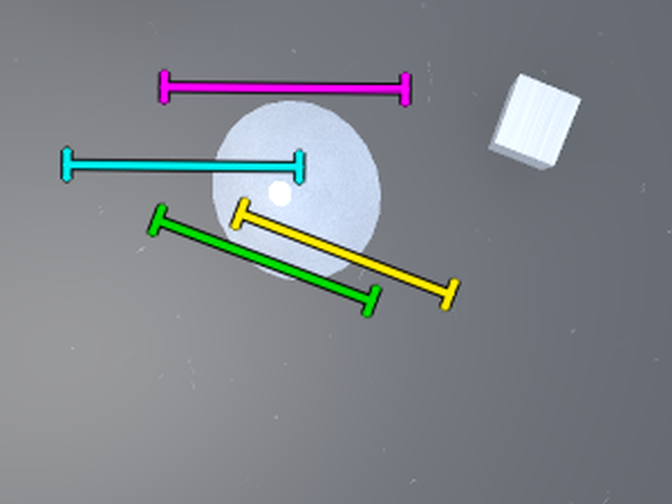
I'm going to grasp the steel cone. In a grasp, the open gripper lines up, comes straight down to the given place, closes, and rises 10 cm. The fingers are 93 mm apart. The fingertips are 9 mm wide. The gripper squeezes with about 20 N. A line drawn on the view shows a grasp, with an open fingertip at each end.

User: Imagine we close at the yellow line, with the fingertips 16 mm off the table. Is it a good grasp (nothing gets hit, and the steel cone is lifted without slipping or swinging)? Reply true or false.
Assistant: false
